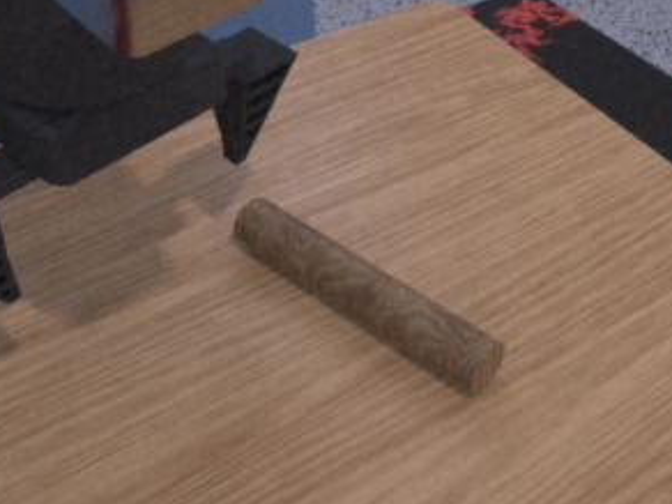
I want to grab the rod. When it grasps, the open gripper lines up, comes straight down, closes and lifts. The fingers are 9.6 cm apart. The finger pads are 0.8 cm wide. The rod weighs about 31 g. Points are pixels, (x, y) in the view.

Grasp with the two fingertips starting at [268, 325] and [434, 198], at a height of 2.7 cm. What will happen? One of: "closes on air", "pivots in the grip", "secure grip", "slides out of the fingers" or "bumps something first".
closes on air
